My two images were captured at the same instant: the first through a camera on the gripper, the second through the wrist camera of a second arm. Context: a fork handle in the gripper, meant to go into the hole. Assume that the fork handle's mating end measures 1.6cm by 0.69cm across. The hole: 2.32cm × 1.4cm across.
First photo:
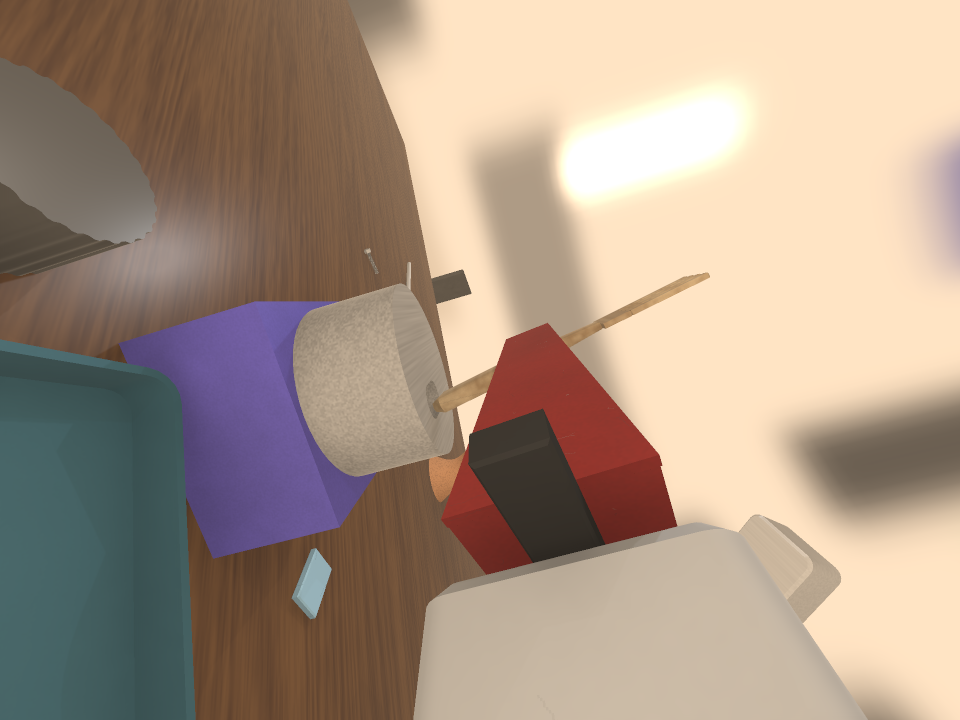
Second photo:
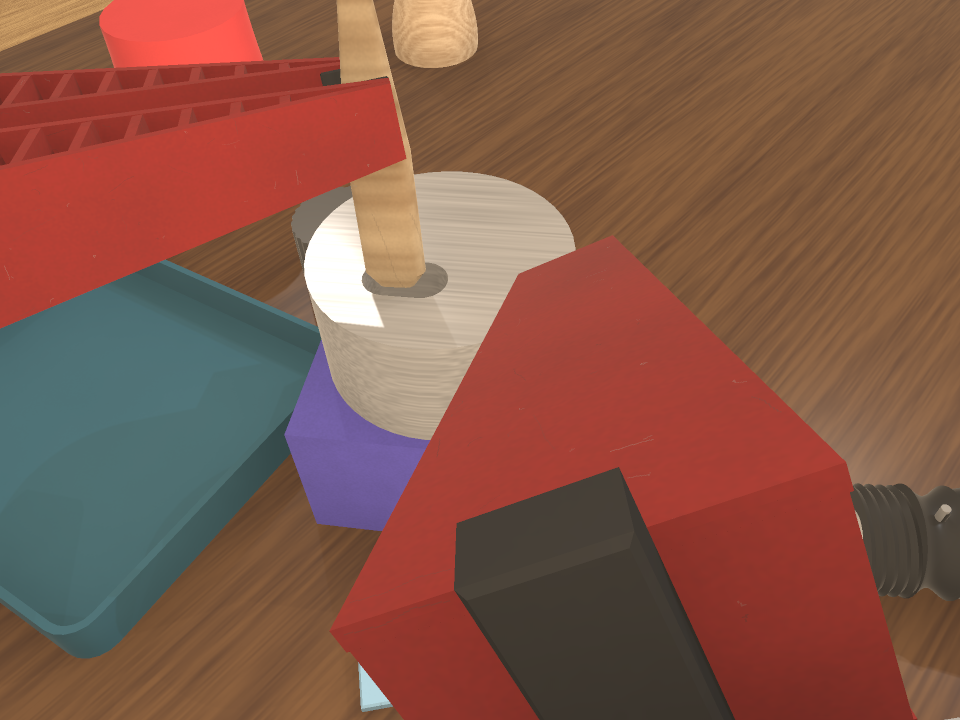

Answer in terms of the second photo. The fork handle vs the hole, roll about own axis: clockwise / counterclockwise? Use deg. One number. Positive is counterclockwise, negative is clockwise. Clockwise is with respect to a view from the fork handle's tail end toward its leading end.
-3

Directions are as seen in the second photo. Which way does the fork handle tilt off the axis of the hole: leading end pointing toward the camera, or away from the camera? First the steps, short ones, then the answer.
If it were straight, the fork handle would be seen about 48° from end-on
It's seen about 61° from end-on
Its tail end leans 61 - 48 = 13° away from the camera, so its leading end points toward the camera
Final answer: Toward

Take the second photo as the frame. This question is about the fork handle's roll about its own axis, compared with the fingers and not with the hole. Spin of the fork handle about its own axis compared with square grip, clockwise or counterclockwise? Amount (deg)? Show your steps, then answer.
Across its leading end, its midline runs from [380, 282] to [415, 284]
Square in the fingers, that would run from [379, 286] to [415, 280]
So it's rolled about 23° clockwise
Final answer: 23° clockwise

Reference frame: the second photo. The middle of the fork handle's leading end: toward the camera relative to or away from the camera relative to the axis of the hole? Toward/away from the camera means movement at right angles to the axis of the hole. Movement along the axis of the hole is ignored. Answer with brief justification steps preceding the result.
The second photo: leading end at [397, 283], hole at [404, 278]
The first photo: leading end at [436, 405], hole at [433, 398]
Let g be the gap along the axis, d the offset away from the second photo's camera, and s the offset to the right in the second photo
s ≈ -2.0 mm
In the second photo it looks -1.0 mm out along the axis: 0.75 g + 0.66 d = -1.0
In the first photo it looks 0.6 mm out along the axis: 0.97 g - 0.11 d + 0.19 s = 0.6
Solving: g = 0.7 mm, d = -2.4 mm
Final answer: Toward
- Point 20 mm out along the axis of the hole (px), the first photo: [479, 386]
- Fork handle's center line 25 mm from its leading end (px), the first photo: [490, 379]
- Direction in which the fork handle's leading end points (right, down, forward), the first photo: [-0.88, 0.45, 0.17]
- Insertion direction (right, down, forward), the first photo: [-0.96, 0.27, 0.08]
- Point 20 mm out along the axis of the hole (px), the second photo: [395, 218]
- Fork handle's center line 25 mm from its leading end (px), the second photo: [384, 194]
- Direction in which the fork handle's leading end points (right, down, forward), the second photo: [0.07, 0.81, 0.58]
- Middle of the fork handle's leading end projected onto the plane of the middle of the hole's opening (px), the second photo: [398, 285]
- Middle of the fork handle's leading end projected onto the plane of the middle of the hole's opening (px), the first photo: [435, 406]
